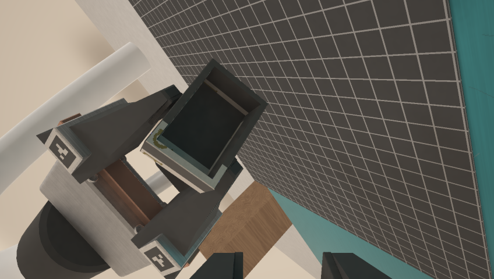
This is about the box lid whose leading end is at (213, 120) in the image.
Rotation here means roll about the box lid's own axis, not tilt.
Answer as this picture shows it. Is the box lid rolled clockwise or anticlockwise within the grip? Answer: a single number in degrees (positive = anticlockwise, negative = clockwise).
14
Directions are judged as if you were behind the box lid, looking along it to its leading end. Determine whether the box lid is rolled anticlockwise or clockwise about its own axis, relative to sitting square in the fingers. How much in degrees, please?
14° clockwise
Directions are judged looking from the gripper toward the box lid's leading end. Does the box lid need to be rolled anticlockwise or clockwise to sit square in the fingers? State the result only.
anticlockwise
